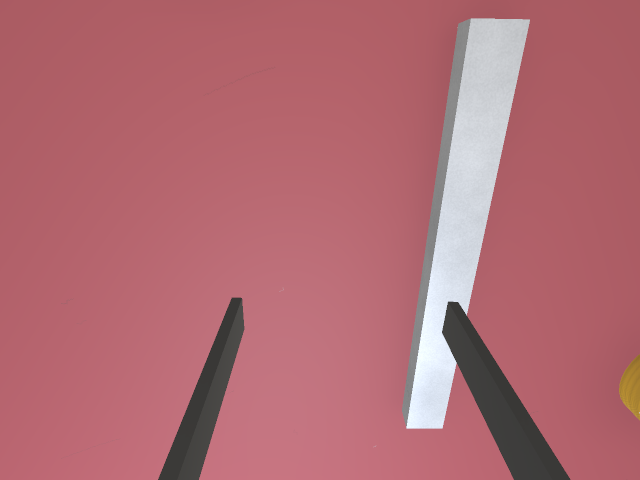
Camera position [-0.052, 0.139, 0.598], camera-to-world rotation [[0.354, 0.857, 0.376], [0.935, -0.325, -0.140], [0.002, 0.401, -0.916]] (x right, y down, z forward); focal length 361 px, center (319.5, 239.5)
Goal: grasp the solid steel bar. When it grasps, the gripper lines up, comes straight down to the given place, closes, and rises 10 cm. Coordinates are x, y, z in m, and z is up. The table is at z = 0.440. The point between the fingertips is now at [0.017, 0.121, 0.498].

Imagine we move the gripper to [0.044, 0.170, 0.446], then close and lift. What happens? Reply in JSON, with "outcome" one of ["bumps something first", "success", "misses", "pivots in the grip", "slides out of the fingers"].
{"outcome": "success"}

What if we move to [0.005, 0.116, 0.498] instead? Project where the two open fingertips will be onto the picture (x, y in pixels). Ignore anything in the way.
[212, 287] and [419, 291]

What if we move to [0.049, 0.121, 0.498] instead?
[281, 380] and [463, 383]
